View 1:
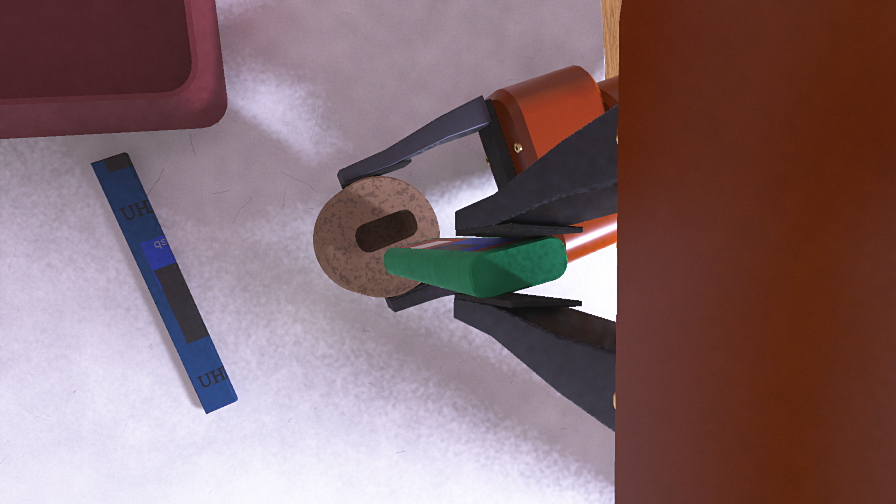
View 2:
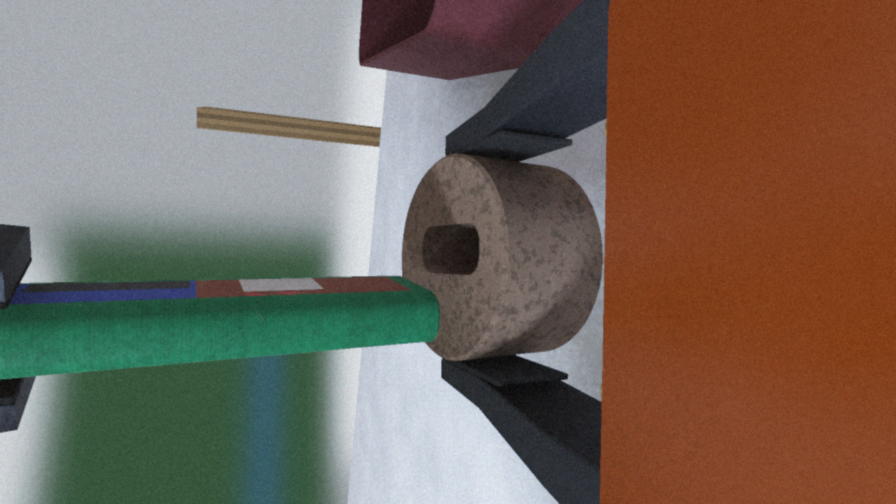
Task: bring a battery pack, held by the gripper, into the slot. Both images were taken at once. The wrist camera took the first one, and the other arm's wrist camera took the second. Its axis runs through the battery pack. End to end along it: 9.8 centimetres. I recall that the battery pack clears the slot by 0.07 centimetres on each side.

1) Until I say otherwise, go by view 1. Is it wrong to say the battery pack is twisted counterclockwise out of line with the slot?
Yes
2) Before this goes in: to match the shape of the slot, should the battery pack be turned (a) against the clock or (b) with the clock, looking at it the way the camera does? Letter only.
a
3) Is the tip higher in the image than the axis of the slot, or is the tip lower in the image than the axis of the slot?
Lower
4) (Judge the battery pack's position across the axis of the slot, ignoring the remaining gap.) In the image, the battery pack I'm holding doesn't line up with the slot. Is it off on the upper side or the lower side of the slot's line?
lower
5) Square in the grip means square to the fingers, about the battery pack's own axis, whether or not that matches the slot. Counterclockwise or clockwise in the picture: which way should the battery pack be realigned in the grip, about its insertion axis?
clockwise
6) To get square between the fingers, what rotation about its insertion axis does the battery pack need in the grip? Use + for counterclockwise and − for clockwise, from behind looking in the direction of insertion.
-15°
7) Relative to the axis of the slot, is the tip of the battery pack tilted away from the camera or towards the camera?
Away
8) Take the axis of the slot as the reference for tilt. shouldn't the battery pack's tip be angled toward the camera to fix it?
yes
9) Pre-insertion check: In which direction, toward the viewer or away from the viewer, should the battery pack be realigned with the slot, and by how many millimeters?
Toward the viewer, 8.0 mm
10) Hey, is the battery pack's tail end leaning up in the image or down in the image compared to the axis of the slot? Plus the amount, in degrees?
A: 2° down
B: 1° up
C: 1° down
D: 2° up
A
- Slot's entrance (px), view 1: (387, 230)
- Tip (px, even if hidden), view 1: (414, 256)
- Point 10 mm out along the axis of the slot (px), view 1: (393, 229)
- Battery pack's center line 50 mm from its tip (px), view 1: (454, 260)
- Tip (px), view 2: (415, 305)
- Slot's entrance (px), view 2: (448, 249)
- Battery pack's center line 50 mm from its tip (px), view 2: (191, 317)
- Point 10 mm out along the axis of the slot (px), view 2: (414, 248)
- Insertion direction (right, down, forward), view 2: [0.87, 0.02, 0.50]
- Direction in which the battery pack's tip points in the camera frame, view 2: [0.89, 0.00, 0.45]
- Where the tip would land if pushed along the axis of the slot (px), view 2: (455, 304)
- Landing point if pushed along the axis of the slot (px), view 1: (406, 256)
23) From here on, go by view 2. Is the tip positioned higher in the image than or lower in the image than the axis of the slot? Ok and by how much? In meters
Lower, 0.0146 m
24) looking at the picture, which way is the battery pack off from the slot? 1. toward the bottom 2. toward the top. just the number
1
